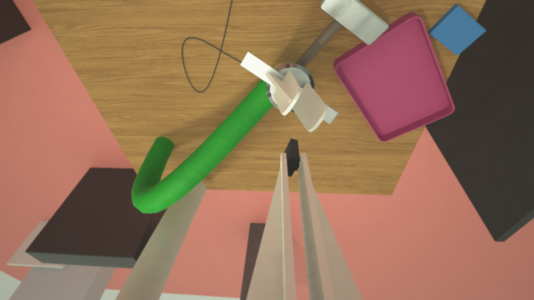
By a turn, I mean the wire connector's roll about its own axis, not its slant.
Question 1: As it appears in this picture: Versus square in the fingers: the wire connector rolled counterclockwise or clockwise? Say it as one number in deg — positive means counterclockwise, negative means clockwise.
-18
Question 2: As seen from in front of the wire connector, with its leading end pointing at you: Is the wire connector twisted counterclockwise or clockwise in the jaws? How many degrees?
Counterclockwise, 18°
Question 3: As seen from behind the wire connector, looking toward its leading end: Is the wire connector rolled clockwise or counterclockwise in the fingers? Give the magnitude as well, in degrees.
Clockwise, 18°
